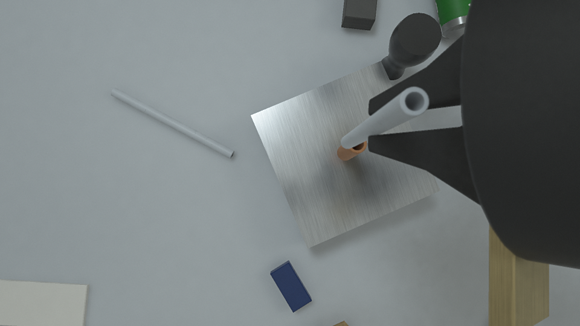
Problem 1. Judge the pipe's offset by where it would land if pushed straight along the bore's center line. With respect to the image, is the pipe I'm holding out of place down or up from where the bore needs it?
down
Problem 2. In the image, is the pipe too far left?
Yes
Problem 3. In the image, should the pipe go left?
No
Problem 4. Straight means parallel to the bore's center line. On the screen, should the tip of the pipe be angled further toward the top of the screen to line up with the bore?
No
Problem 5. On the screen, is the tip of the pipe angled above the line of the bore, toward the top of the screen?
Yes
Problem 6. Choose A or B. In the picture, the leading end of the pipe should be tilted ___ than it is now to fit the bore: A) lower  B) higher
A
